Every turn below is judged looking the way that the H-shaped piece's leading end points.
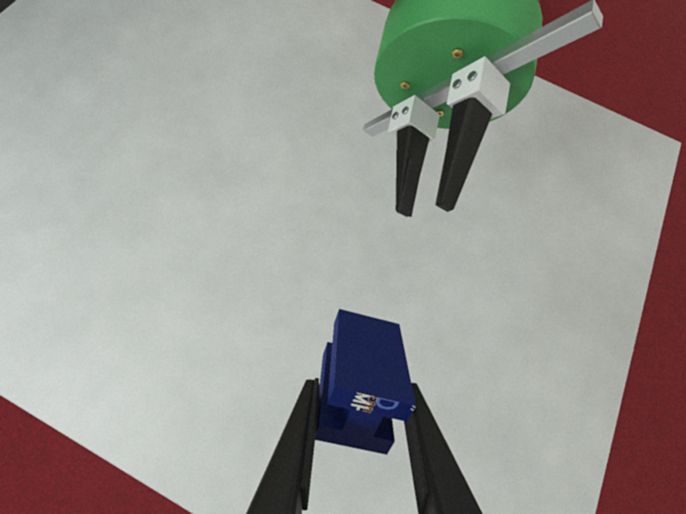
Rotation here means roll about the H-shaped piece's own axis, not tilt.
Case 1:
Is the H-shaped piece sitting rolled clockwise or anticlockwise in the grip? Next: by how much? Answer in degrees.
15° clockwise
